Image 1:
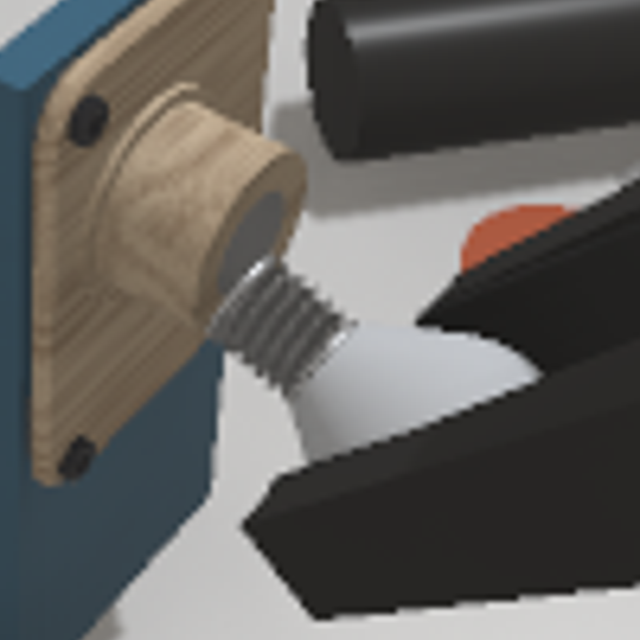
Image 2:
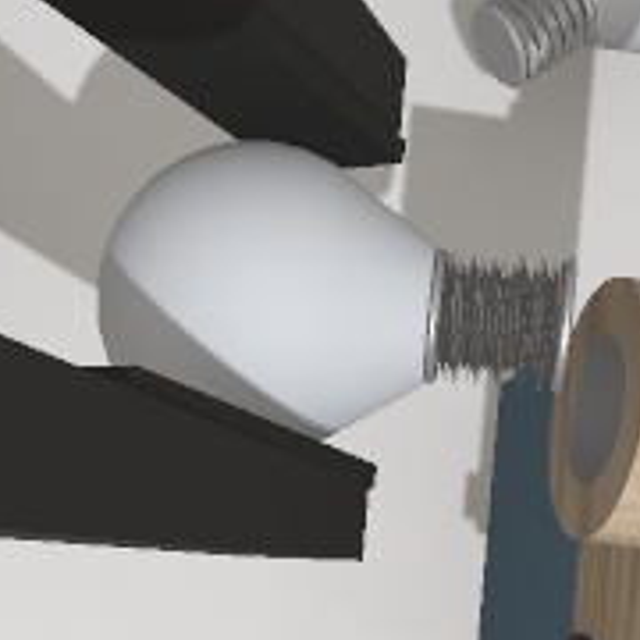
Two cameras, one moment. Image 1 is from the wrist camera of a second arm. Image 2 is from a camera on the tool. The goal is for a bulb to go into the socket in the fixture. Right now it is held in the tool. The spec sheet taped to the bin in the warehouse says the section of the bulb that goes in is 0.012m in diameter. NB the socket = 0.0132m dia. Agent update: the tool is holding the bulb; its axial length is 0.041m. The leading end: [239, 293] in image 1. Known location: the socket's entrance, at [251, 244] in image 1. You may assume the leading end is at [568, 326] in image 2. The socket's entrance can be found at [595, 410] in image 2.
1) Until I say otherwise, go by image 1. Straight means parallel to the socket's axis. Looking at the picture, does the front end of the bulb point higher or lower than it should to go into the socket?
higher

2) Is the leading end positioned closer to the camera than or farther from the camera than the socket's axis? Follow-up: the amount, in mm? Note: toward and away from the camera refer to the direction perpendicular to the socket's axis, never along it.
4 mm closer

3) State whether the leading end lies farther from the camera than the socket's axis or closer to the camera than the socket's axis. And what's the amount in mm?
4 mm closer

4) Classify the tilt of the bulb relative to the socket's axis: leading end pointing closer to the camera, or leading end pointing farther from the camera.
Closer

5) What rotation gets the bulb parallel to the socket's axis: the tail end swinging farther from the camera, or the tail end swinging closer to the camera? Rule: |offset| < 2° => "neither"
Closer

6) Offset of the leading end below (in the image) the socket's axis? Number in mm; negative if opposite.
5

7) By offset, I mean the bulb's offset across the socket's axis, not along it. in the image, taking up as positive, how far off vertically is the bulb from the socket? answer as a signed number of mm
-5 mm
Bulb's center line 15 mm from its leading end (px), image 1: [348, 384]
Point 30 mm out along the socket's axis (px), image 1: [496, 372]
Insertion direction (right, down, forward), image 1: [-0.78, -0.40, 0.48]
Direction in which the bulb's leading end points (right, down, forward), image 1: [-0.74, -0.61, 0.29]
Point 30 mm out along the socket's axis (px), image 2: [254, 369]
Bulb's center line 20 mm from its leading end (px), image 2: [339, 309]
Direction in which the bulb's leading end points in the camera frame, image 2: [0.98, 0.11, -0.14]
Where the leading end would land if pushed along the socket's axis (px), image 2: [600, 330]
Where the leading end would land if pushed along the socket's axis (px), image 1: [216, 281]
